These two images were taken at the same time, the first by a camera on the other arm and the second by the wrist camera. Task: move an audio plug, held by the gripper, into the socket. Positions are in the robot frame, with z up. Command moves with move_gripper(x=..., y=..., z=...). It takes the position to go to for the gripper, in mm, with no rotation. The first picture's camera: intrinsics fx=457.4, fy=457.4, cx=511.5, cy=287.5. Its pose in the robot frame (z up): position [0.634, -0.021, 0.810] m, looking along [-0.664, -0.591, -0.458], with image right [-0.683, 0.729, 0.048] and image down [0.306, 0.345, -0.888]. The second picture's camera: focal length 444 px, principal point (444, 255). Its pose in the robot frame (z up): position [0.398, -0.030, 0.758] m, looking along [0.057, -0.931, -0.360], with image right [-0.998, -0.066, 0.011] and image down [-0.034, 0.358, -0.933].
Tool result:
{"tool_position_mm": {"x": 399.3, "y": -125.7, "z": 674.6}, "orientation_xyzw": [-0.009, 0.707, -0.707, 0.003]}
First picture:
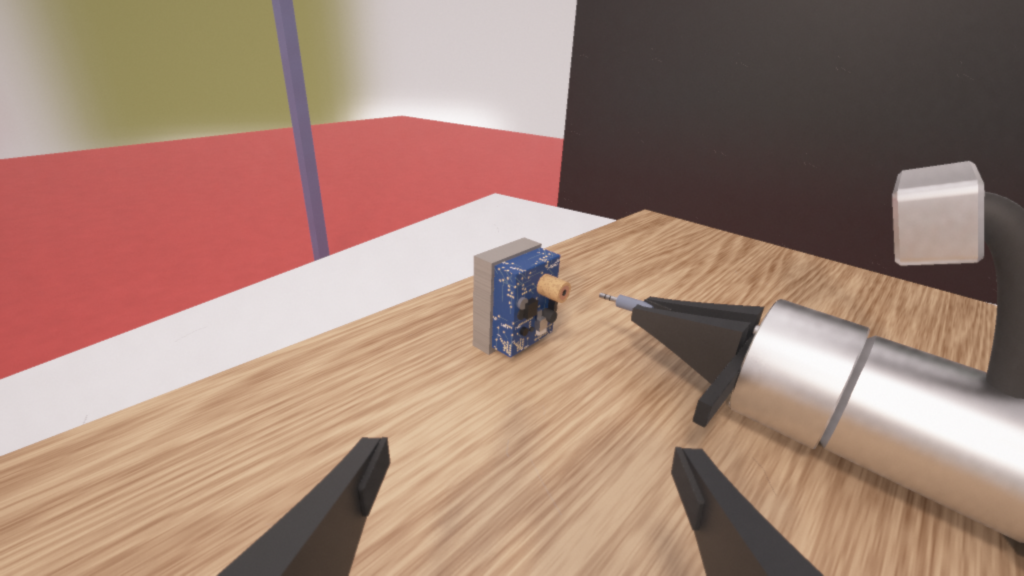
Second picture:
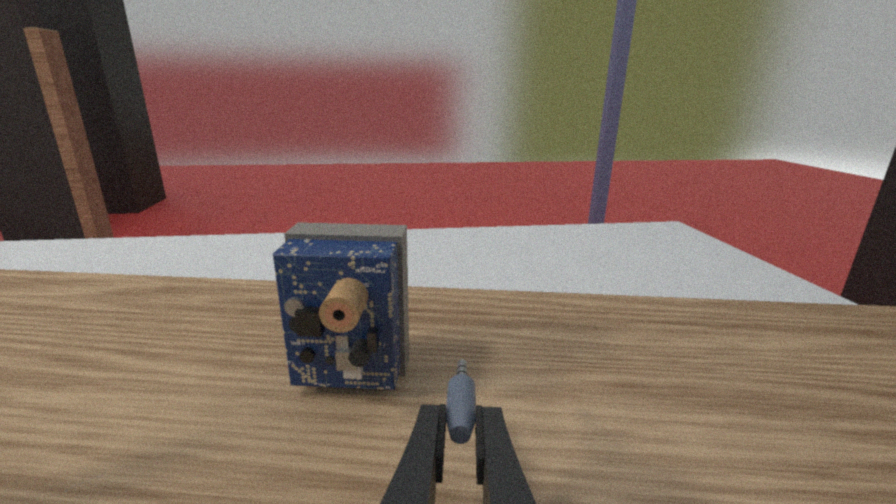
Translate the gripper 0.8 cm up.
move_gripper(x=399.3, y=-125.7, z=682.6)

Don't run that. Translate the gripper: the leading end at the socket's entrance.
move_gripper(x=439.5, y=-126.1, z=690.4)
